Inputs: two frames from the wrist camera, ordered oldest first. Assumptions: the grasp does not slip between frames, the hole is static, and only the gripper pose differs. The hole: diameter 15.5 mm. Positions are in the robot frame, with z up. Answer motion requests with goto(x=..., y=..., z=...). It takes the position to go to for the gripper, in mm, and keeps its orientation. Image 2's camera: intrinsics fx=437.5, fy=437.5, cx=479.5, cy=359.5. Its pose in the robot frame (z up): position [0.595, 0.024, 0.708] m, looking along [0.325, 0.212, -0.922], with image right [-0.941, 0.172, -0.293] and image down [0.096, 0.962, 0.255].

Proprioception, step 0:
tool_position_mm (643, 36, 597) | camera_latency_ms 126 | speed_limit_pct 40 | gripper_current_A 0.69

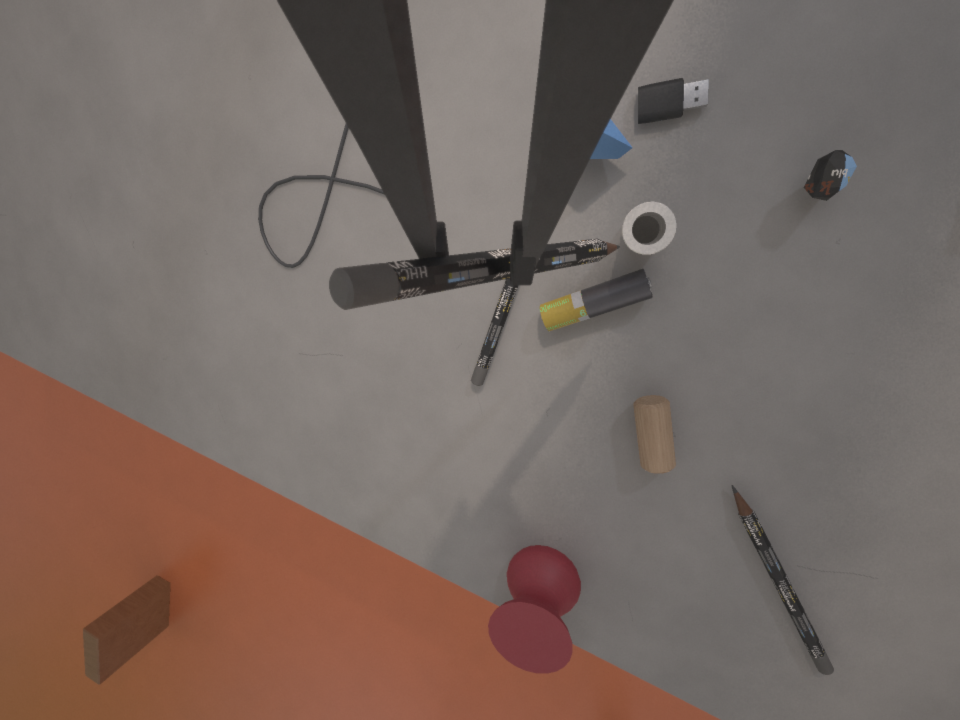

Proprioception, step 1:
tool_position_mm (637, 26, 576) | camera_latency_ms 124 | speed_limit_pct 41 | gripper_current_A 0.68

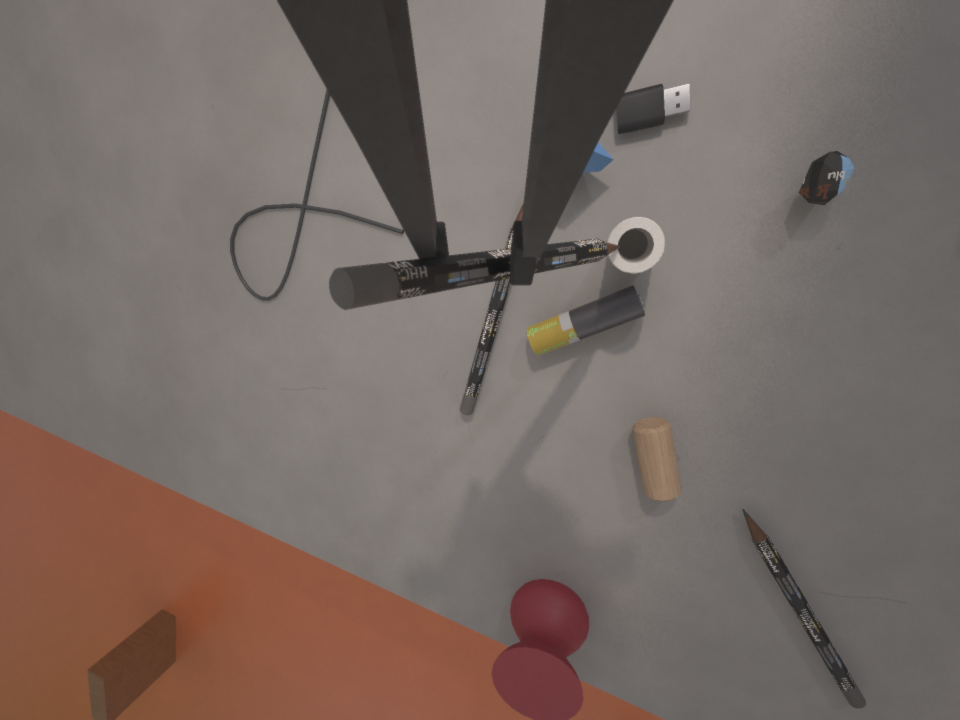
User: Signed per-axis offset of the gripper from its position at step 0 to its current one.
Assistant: (-6, -10, -21)

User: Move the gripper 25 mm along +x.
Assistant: goto(x=662, y=26, z=576)

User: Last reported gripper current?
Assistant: 0.68 A
